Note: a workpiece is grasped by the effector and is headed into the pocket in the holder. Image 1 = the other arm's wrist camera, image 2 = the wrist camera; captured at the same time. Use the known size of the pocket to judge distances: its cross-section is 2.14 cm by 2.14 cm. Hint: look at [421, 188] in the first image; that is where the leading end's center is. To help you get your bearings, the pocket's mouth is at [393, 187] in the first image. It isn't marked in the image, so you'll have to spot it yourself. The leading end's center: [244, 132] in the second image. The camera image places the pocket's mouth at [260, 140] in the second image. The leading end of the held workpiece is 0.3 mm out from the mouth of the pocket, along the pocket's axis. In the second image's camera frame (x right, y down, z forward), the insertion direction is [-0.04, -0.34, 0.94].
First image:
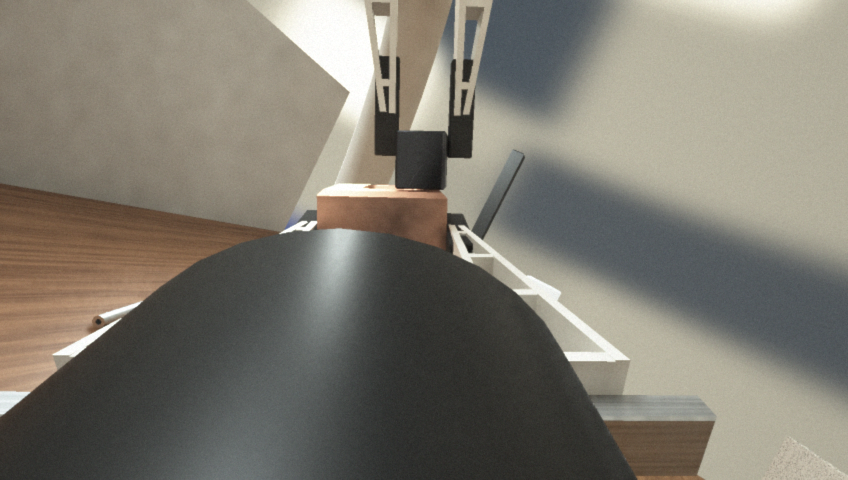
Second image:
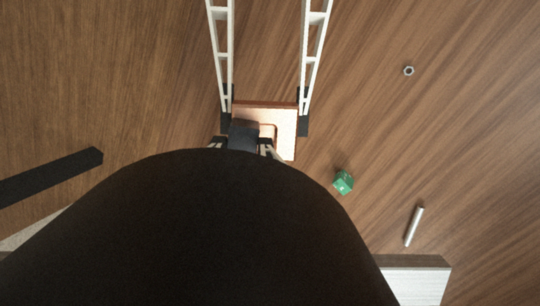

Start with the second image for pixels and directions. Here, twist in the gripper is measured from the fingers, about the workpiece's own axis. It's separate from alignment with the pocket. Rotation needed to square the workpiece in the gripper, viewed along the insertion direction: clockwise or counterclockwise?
Counterclockwise

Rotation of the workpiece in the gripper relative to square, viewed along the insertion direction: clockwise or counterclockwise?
Clockwise

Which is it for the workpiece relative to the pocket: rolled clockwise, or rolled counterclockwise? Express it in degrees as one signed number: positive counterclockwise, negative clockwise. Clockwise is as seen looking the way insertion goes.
-8

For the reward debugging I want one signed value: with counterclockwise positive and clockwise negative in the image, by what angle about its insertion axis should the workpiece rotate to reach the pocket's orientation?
8°

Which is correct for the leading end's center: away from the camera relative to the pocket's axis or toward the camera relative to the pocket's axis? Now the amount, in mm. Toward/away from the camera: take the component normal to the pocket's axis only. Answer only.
5.1 mm toward

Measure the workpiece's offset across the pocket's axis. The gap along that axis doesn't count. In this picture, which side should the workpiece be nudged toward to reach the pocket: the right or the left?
It should be nudged toward the right.

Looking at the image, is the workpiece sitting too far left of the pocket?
Yes

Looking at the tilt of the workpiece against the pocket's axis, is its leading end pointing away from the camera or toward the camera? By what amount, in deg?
1 degree toward
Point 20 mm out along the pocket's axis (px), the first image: [394, 139]
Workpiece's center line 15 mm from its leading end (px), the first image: [422, 151]
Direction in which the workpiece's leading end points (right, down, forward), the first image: [-0.02, 0.98, 0.17]
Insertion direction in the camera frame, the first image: [-0.03, 0.98, 0.18]
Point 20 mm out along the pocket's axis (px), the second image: [260, 148]
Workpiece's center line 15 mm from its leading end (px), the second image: [243, 138]
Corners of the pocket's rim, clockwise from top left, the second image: [245, 125], [275, 126], [273, 154], [245, 153]
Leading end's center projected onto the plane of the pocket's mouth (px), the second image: [244, 132]
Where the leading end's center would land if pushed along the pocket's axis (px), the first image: [421, 189]

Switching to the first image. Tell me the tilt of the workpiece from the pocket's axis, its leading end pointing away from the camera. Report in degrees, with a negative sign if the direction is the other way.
-1

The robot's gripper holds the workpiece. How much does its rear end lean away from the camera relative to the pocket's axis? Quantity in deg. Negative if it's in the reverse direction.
1
